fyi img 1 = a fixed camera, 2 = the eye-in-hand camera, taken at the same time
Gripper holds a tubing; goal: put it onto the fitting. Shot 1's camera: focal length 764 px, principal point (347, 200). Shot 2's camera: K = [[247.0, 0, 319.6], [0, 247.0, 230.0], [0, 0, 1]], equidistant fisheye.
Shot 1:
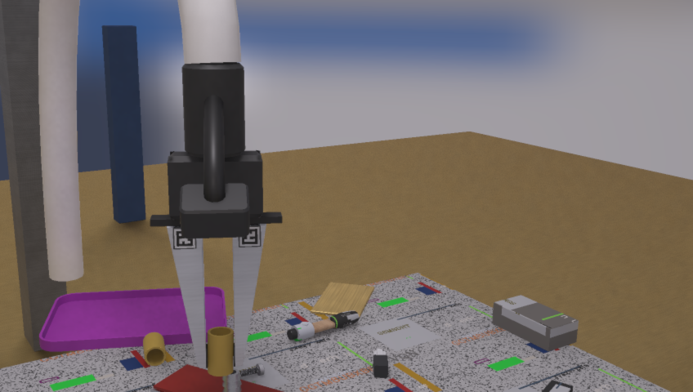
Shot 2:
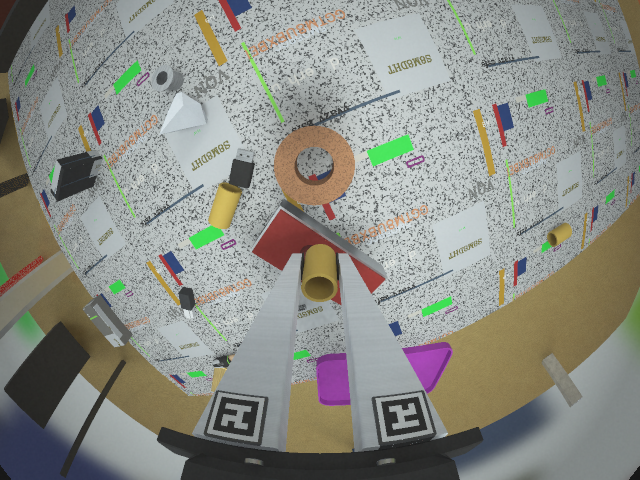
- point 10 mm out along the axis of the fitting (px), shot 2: (308, 275)
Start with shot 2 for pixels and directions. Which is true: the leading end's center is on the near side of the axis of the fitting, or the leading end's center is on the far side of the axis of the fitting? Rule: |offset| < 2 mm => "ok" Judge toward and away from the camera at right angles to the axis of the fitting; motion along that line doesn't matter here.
near side
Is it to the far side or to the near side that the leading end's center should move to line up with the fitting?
far side
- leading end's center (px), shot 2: (320, 257)
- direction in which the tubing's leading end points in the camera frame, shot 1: [-0.04, 0.97, 0.23]
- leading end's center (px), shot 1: (220, 371)
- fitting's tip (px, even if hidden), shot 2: (308, 268)
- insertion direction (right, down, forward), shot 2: [0.00, -0.39, 0.92]
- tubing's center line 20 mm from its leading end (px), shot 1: (220, 347)
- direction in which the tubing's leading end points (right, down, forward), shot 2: [0.02, -0.42, 0.91]
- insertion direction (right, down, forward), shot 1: [-0.02, 0.97, 0.26]
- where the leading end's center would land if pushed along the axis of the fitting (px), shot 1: (220, 380)
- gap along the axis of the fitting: 8.9 mm
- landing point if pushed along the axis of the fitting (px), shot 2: (320, 251)
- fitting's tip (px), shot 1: (231, 372)
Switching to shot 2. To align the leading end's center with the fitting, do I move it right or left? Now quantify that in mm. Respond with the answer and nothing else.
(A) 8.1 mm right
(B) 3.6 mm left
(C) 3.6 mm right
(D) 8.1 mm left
D
